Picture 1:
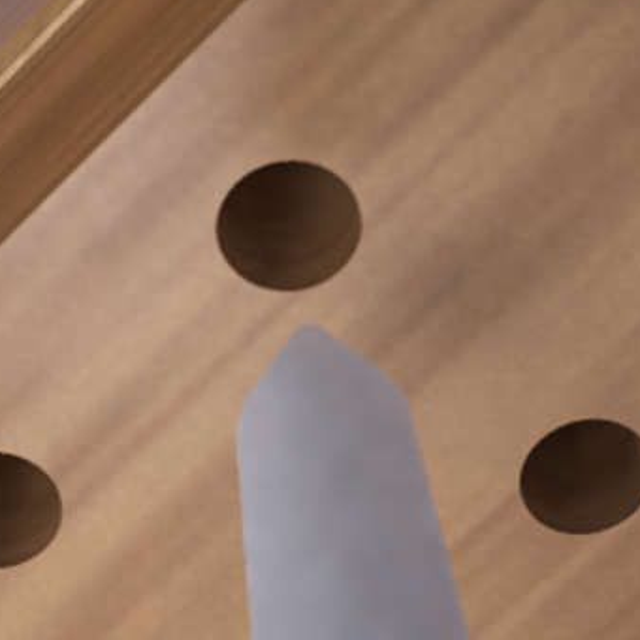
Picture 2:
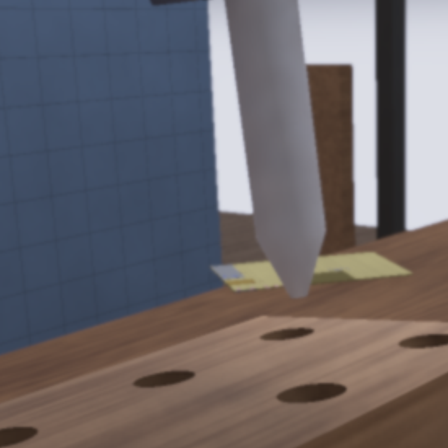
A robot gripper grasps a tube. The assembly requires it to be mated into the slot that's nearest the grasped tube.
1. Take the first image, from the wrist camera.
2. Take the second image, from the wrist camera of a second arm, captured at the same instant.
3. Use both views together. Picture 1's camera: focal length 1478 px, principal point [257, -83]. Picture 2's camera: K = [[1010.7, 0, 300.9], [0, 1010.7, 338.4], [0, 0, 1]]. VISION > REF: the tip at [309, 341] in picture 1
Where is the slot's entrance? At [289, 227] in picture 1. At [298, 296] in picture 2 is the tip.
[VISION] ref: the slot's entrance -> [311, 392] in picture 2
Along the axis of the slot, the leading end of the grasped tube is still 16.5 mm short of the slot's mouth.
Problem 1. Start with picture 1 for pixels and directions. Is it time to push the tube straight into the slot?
Yes. It's lined up and straight, so guide it straight in.
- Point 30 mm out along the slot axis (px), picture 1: [328, 464]
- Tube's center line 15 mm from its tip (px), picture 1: [332, 480]
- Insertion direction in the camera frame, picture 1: [-0.06, -0.29, 0.96]
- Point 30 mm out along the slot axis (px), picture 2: [288, 214]
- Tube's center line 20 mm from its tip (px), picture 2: [283, 173]
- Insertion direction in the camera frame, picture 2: [0.12, 0.97, 0.21]
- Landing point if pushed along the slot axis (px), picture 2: [311, 392]
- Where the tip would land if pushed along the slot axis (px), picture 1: [290, 226]
